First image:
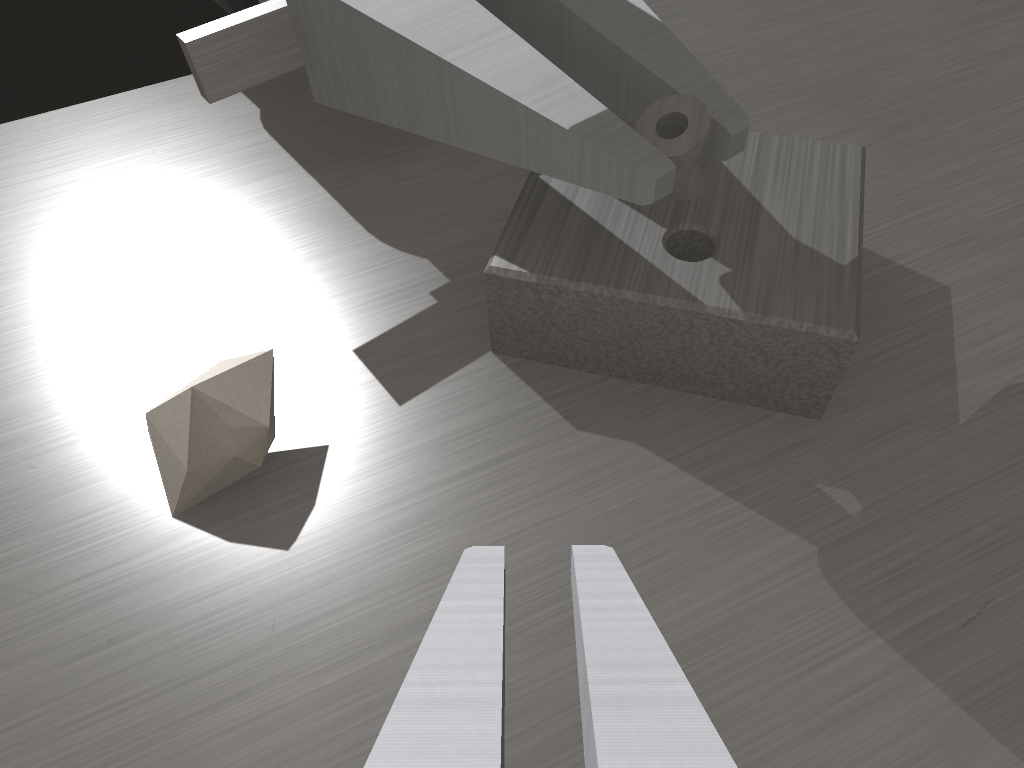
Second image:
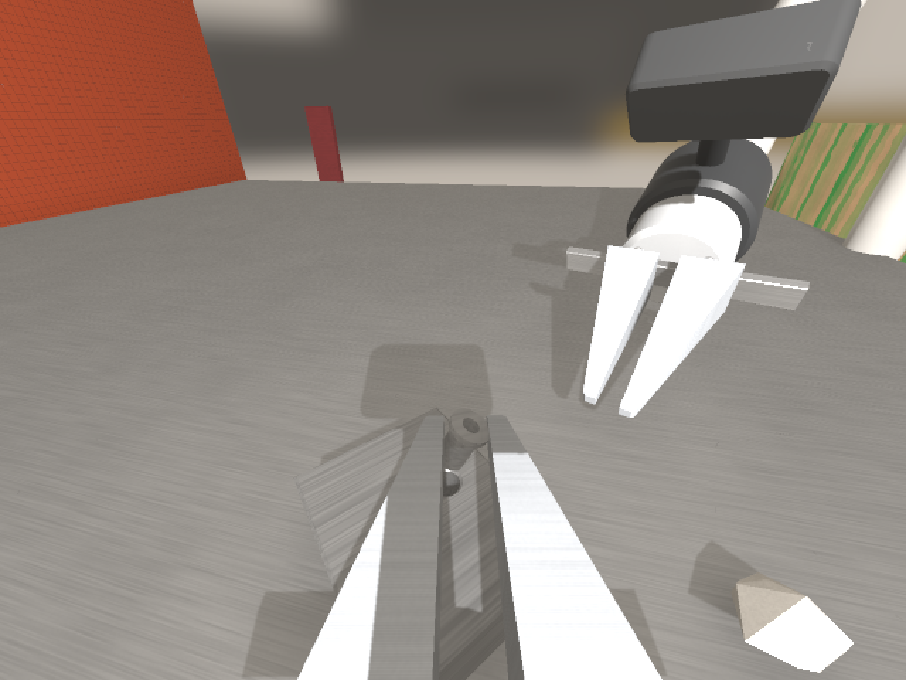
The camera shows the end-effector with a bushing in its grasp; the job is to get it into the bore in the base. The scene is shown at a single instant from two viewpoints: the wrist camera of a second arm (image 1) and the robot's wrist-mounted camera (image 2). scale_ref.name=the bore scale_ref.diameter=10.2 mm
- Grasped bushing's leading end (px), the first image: (687, 178)
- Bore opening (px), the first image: (690, 242)
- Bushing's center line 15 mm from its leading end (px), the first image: (673, 129)
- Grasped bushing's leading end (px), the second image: (449, 457)
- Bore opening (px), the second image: (445, 481)
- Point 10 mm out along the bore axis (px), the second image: (445, 463)
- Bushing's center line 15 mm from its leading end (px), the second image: (469, 428)
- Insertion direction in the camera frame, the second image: [0.01, 0.84, 0.54]
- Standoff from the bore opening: 15.7 mm
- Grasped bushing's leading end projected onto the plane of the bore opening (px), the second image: (450, 487)
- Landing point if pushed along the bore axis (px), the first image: (676, 240)
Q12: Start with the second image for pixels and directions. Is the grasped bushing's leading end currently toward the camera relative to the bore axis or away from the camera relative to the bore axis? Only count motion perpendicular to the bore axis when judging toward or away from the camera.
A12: Toward
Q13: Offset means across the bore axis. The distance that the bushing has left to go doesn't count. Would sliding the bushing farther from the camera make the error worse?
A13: No
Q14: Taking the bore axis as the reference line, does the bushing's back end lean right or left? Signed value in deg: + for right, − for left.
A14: 25
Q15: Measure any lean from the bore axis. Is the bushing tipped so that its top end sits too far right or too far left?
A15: right
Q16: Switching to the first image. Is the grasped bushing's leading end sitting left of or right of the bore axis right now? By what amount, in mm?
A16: Left, 3.0 mm
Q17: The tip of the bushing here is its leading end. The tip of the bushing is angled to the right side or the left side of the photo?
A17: It is angled to the right side.
